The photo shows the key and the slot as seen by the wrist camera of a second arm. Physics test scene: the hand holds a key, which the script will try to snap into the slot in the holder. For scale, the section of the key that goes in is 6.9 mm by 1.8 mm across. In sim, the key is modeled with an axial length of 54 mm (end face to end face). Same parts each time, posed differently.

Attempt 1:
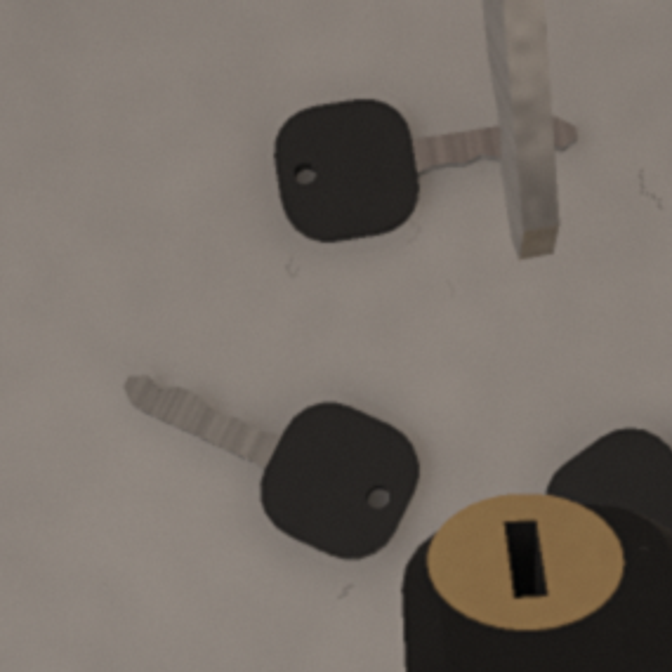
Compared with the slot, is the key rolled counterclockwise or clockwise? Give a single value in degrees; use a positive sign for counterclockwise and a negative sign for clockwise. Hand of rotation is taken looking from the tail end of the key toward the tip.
+6
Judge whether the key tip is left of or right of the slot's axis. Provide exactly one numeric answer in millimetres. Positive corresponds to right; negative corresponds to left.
+0.1
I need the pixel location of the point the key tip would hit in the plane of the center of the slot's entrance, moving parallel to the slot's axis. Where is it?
x=526, y=574

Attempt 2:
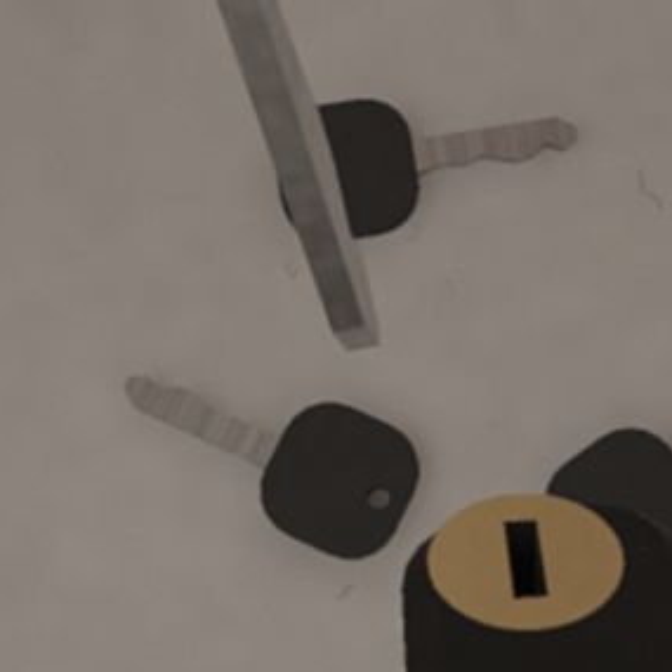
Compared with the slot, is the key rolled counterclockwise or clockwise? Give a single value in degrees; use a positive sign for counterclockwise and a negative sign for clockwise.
0
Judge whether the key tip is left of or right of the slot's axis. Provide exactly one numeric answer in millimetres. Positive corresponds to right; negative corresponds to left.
-9.3
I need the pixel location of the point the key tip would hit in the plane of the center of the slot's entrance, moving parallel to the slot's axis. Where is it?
x=384, y=566

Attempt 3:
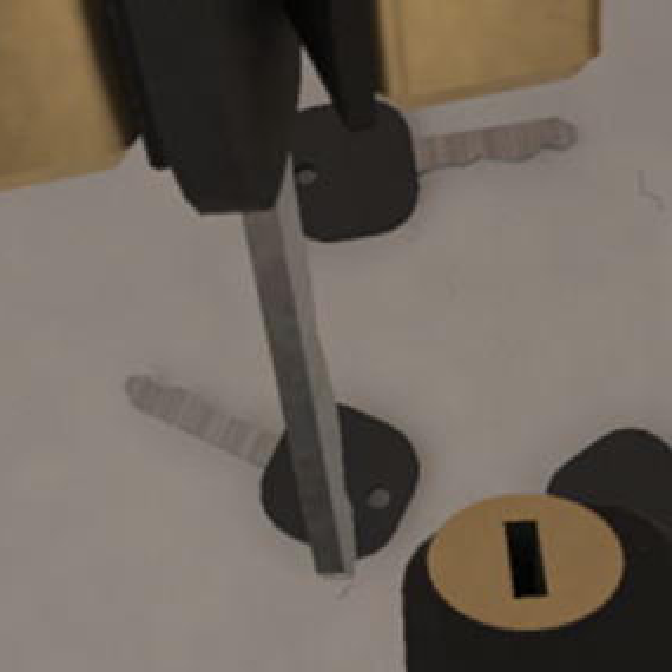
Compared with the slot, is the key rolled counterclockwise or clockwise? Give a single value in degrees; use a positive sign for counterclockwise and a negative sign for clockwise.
-4
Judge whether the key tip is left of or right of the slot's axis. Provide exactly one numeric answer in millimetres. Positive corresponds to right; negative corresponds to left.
-12.1
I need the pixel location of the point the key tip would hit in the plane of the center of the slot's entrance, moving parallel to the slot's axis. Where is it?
x=341, y=570

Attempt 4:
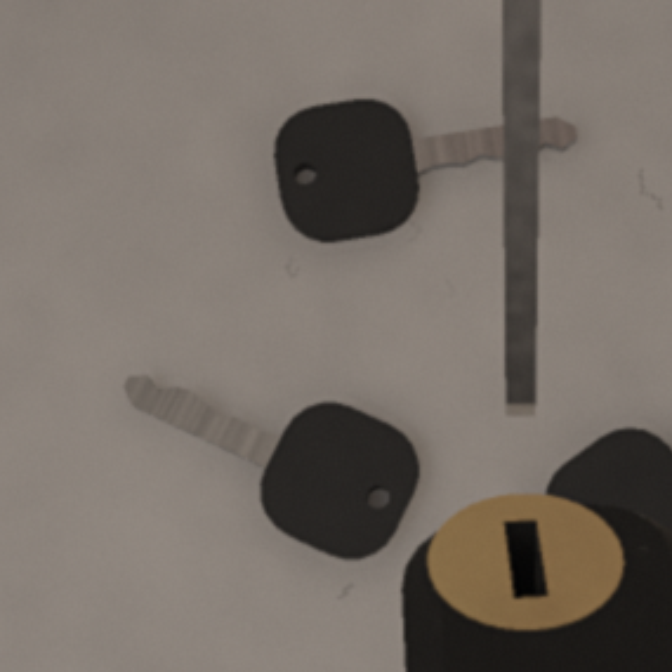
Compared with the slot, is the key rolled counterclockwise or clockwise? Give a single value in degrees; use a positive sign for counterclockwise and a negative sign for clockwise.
-6
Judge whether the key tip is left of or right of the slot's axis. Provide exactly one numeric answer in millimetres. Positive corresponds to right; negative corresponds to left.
-0.4
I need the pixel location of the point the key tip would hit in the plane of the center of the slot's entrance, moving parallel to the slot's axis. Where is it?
x=519, y=520

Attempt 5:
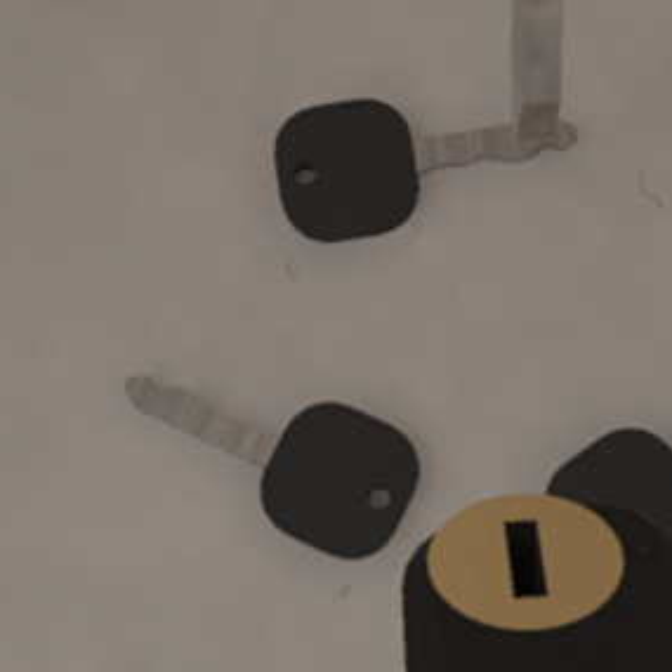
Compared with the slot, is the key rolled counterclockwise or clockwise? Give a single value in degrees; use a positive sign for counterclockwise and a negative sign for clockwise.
0
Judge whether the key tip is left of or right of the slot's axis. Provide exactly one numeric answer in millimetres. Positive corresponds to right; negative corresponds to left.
0.0
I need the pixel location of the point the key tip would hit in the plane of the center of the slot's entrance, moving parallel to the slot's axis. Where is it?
x=525, y=558
